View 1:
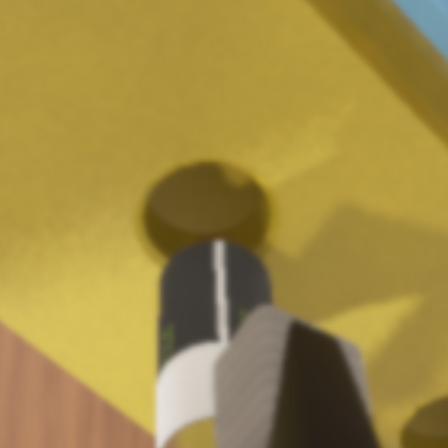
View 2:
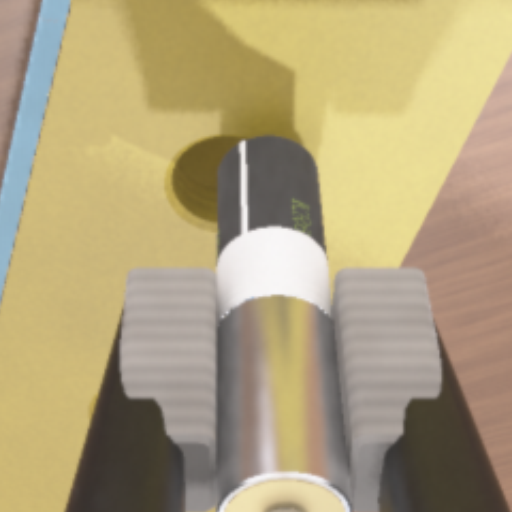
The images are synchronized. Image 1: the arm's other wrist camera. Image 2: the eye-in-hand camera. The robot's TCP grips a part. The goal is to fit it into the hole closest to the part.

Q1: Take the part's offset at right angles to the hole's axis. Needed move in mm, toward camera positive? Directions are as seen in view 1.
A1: 5.4 mm
